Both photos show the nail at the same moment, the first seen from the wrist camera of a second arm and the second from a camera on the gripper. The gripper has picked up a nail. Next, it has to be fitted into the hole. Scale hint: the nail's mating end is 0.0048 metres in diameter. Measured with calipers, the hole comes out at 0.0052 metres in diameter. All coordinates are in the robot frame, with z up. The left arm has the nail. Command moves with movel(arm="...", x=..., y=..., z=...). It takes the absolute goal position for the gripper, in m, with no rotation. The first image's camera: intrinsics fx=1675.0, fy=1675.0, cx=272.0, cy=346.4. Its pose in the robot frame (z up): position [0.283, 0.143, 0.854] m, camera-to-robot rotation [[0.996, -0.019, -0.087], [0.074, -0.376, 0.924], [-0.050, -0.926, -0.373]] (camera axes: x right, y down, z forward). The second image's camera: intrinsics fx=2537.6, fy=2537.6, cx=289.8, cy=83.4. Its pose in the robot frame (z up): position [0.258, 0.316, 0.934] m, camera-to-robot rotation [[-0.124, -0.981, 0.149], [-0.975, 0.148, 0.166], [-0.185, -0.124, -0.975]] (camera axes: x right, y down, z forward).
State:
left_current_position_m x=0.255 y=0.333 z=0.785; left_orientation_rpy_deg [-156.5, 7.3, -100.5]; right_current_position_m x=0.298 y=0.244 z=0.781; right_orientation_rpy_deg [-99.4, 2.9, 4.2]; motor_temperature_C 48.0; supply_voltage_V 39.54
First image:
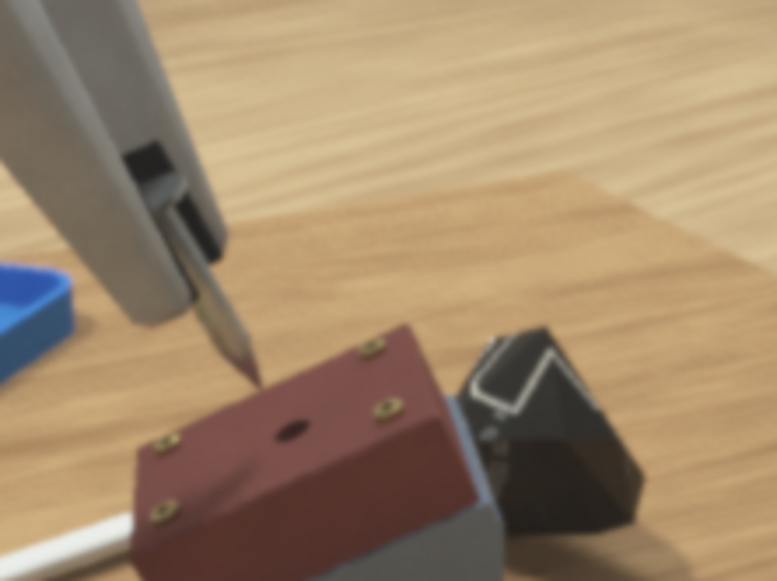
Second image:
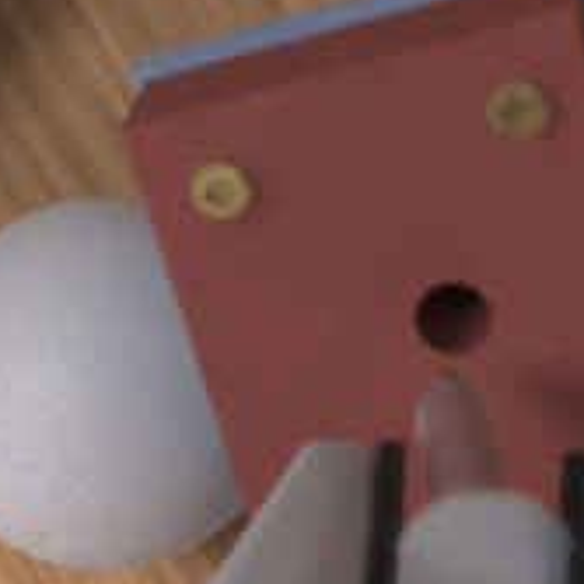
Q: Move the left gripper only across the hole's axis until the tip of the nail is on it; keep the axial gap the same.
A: movel(arm="left", x=0.256, y=0.332, z=0.785)
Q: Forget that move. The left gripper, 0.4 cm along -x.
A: movel(arm="left", x=0.251, y=0.333, z=0.785)
